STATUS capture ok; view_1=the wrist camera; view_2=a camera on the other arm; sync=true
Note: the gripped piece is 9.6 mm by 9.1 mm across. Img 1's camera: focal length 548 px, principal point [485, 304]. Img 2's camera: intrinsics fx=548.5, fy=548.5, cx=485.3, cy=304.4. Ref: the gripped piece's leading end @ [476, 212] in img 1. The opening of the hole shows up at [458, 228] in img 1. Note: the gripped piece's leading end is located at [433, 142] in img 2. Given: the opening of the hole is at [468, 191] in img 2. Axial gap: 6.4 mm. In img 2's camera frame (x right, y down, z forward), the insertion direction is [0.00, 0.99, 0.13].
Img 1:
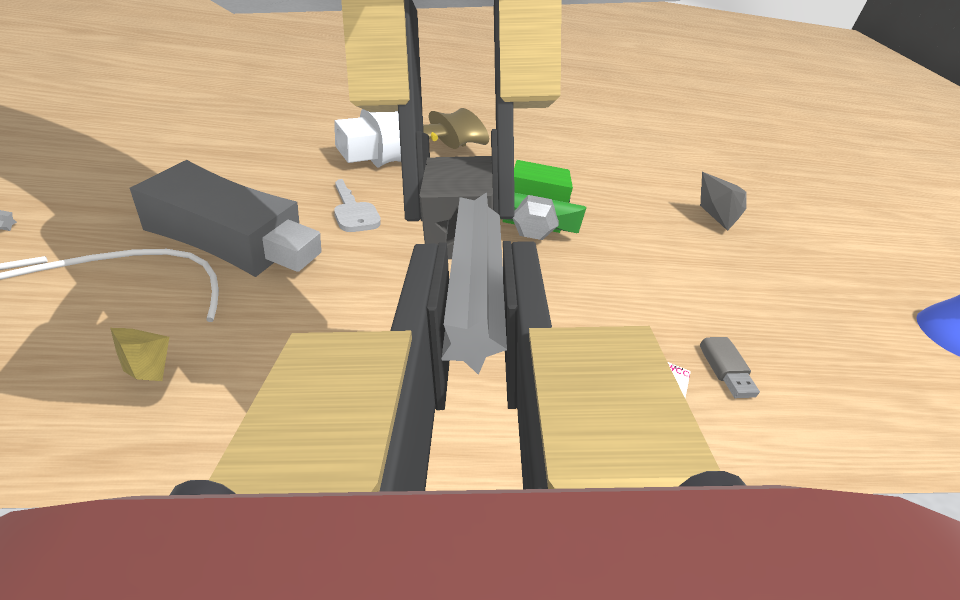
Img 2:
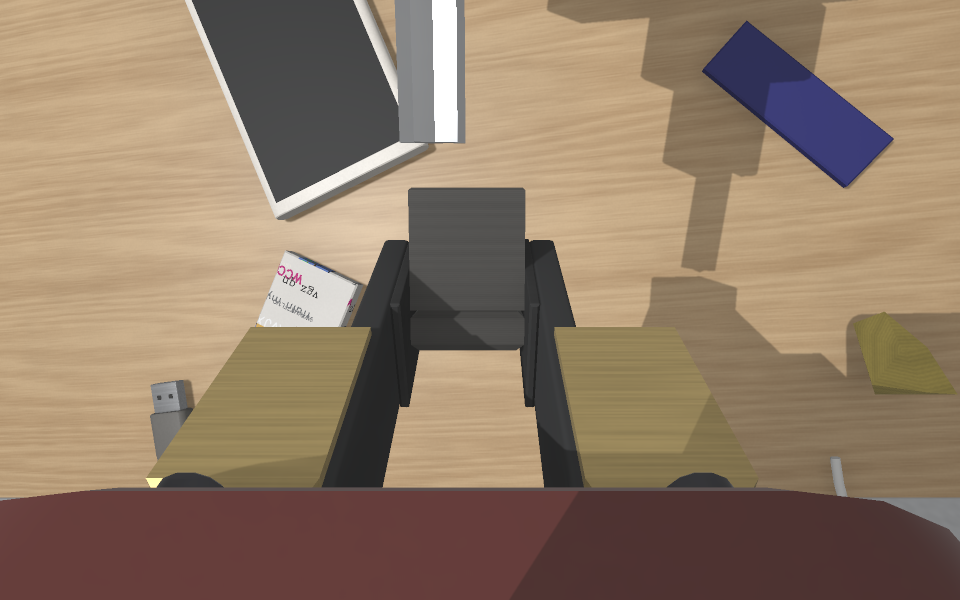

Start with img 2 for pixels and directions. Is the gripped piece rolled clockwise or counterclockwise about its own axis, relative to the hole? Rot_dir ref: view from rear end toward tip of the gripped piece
clockwise
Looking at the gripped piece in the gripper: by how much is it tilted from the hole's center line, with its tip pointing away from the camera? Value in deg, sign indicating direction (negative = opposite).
+7
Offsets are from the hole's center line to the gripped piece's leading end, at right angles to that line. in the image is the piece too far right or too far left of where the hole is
too far left
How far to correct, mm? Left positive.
-5 mm
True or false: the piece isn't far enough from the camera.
True
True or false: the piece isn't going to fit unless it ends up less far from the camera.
False
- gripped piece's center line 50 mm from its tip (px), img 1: [471, 337]
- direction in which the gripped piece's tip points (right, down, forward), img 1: [0.00, -0.50, 0.87]
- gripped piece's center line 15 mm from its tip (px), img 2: [431, 27]
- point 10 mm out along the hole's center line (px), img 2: [468, 126]
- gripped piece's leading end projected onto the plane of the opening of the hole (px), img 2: [434, 188]
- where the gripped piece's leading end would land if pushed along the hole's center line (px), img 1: [477, 199]
